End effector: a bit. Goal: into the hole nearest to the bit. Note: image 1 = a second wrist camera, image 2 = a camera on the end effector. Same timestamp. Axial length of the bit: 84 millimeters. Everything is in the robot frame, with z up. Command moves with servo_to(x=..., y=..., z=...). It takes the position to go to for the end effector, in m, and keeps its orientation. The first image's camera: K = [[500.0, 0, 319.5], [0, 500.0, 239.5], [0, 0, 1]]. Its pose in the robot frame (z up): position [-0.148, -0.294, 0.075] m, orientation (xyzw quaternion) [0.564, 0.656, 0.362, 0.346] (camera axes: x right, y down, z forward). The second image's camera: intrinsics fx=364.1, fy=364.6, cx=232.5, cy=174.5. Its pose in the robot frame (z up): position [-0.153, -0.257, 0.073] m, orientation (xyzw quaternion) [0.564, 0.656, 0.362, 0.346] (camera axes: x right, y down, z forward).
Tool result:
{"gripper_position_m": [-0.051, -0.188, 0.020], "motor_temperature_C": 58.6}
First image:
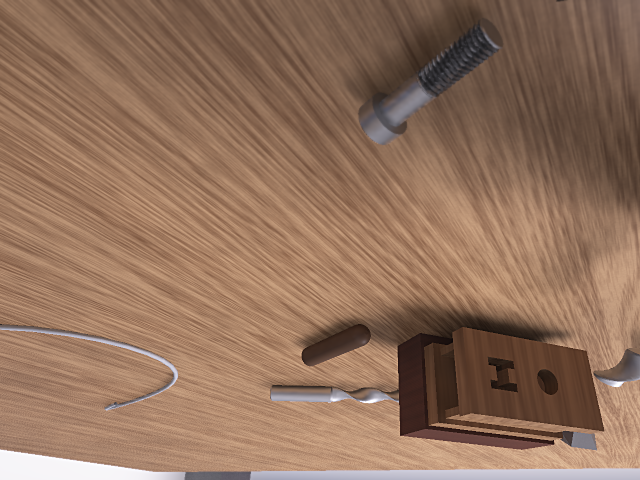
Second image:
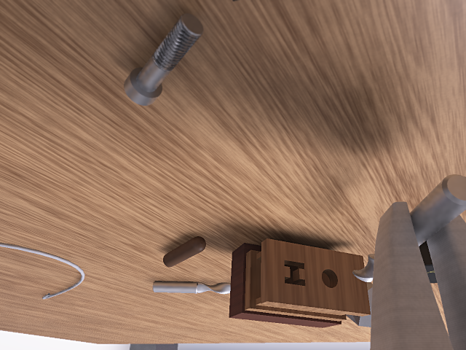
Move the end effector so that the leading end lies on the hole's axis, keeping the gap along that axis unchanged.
servo_to(x=-0.051, y=-0.186, z=0.015)
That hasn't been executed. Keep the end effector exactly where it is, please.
servo_to(x=-0.051, y=-0.188, z=0.020)
